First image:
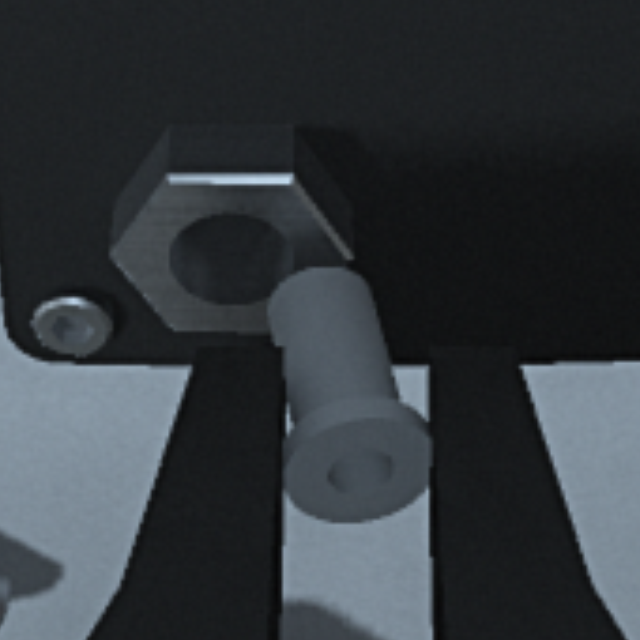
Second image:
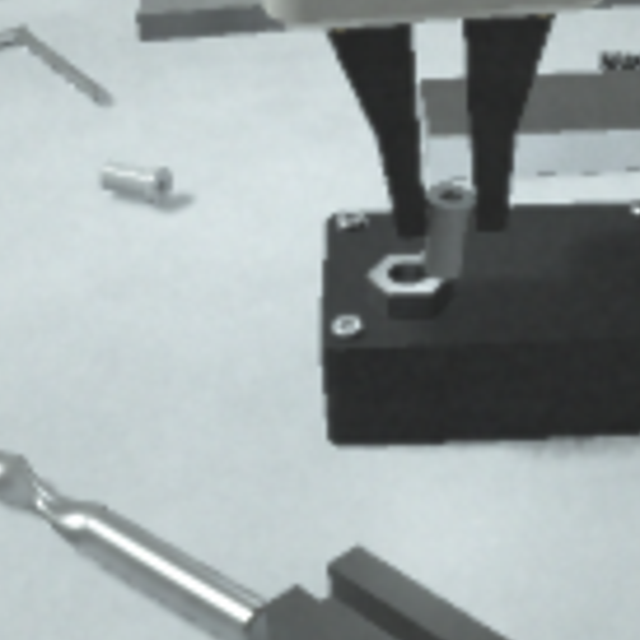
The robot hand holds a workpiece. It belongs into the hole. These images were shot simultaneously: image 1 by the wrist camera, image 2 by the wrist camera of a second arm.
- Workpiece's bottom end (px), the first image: (320, 305)
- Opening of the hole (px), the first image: (231, 260)
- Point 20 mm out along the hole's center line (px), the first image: (225, 468)
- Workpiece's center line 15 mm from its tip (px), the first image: (357, 457)
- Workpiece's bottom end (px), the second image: (441, 270)
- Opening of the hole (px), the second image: (409, 272)
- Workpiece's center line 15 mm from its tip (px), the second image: (450, 202)
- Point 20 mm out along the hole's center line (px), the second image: (405, 183)
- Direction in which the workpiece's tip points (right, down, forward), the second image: [-0.14, 0.88, 0.46]
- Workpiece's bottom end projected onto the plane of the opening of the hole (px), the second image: (441, 278)
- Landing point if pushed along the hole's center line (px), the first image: (319, 287)
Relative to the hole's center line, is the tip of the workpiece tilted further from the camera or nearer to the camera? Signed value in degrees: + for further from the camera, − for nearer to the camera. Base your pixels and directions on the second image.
-0.8
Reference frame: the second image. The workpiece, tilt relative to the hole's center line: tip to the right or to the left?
Left
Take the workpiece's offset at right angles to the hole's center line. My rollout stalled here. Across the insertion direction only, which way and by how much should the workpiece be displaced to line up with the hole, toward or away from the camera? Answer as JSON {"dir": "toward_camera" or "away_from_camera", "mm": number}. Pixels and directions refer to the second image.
{"dir": "away_from_camera", "mm": 3}
